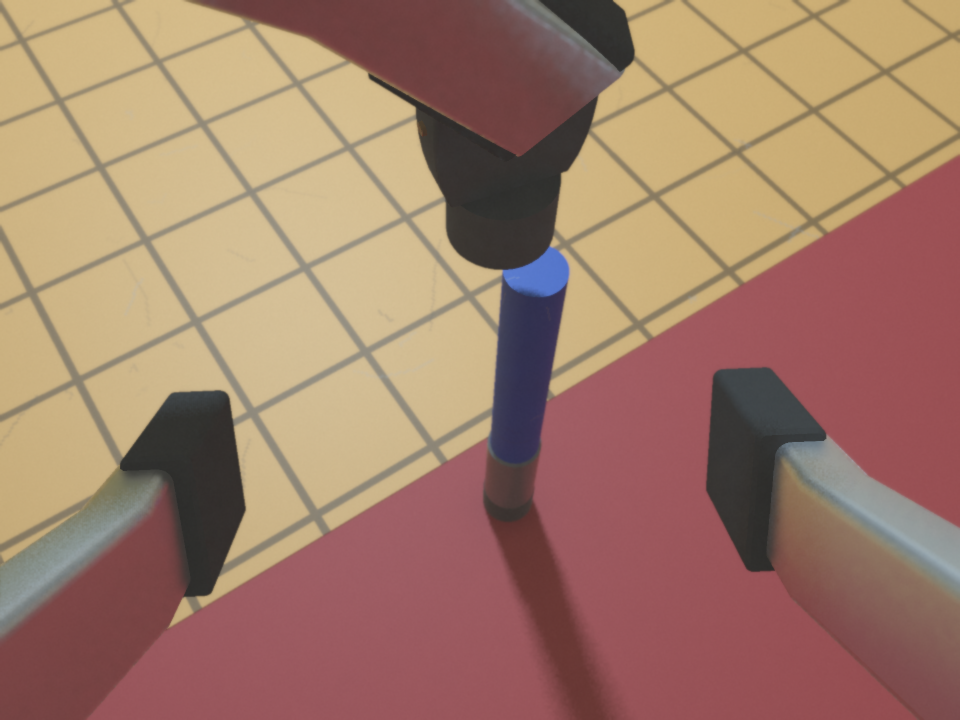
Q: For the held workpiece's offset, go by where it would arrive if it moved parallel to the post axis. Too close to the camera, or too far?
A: Too close.
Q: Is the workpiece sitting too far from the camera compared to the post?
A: No
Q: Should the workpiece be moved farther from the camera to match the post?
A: Yes
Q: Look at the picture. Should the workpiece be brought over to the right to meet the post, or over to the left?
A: right
